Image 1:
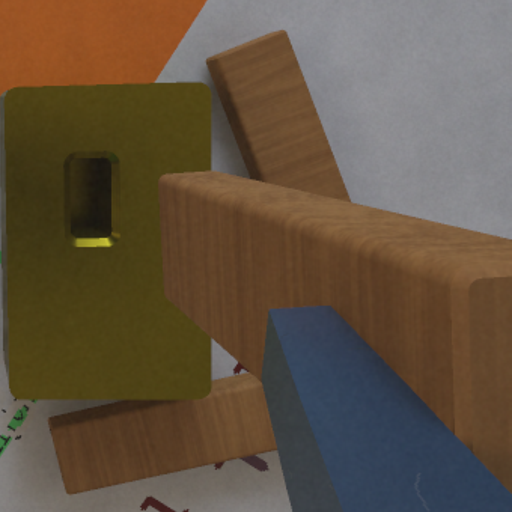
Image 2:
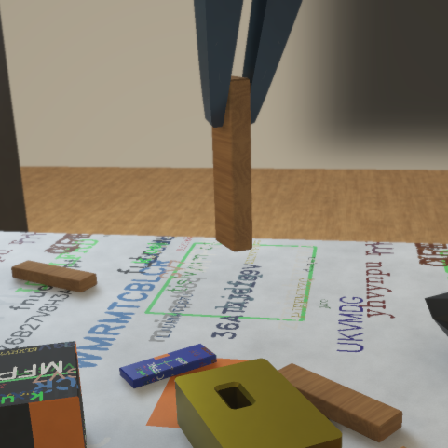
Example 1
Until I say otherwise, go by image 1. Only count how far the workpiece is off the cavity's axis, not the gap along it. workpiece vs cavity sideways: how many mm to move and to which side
3 mm, left
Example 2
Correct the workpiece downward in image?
Yes
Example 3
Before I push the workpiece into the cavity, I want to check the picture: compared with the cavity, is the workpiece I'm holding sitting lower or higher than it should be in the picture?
higher
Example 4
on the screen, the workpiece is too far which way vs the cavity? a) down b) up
b
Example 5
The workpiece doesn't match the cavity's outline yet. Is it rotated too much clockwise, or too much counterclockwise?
It's rotated too much counterclockwise.
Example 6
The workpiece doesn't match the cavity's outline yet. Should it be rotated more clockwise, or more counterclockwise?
It should be rotated more clockwise.
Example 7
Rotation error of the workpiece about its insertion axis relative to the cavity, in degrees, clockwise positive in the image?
-3
